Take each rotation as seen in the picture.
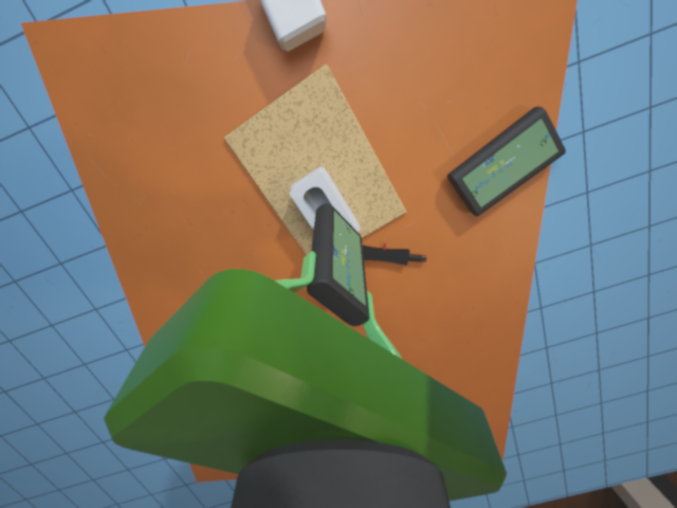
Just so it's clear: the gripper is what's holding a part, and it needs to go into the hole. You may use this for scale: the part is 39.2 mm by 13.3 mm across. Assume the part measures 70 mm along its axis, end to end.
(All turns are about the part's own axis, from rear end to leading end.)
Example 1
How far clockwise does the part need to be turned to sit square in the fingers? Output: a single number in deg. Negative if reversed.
-6
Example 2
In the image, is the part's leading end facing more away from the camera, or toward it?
away
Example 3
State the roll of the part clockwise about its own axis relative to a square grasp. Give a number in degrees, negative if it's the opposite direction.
6
